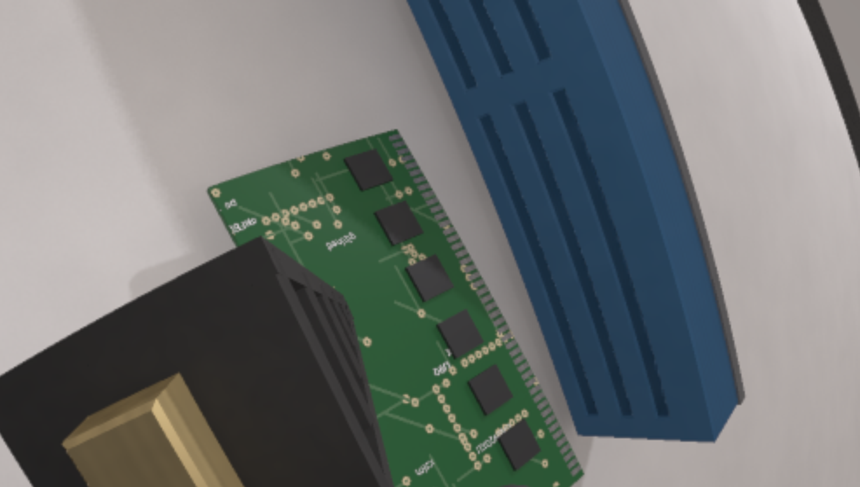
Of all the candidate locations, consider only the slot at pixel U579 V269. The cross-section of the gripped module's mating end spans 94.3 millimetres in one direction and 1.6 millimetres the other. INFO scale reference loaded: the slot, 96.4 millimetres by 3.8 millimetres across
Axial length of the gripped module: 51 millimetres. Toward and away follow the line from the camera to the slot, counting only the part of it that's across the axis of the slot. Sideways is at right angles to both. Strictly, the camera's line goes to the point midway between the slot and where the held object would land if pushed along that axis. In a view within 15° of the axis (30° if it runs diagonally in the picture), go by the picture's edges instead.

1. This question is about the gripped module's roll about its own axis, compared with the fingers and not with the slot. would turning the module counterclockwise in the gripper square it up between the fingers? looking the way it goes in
no
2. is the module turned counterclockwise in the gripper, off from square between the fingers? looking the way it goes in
yes
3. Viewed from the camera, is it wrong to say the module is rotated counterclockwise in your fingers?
No
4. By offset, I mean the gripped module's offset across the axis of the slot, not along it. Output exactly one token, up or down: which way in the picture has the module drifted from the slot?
up
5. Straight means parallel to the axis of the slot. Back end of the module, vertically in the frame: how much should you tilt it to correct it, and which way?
6°, down
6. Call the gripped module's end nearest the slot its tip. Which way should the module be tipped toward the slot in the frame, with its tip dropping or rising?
rising
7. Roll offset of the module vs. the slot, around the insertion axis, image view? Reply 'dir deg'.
ccw 16
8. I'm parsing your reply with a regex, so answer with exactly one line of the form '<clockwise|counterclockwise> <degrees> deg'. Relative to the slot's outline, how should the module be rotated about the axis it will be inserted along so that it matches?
clockwise 16 deg
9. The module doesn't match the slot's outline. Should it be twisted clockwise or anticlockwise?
clockwise
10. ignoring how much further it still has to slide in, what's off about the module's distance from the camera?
it's too close
